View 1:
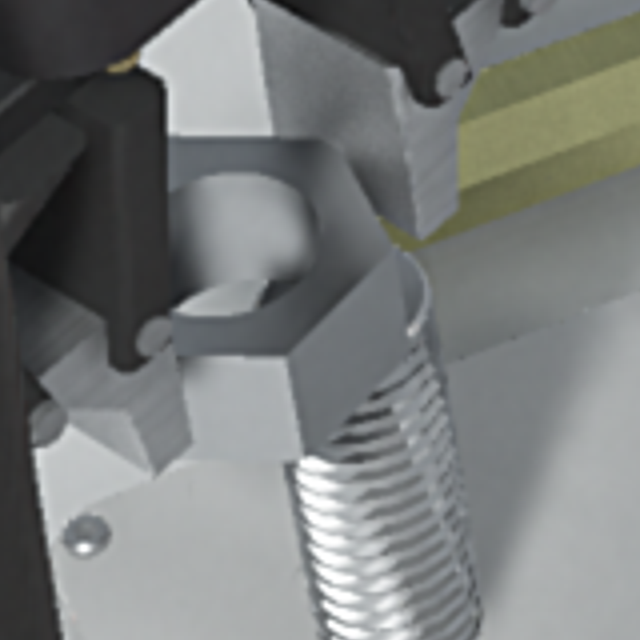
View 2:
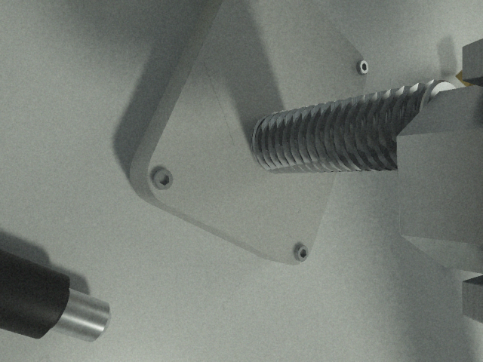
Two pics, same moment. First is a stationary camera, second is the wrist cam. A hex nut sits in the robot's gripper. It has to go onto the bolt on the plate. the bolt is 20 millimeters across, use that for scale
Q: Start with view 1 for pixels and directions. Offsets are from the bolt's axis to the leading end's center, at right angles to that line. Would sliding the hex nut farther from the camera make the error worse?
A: No
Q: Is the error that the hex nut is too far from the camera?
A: No
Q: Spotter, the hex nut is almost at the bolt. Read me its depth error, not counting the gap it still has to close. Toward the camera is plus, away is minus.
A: +5.0 mm
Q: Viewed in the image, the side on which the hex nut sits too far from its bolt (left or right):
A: Left
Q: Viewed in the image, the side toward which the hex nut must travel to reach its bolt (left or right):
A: Right
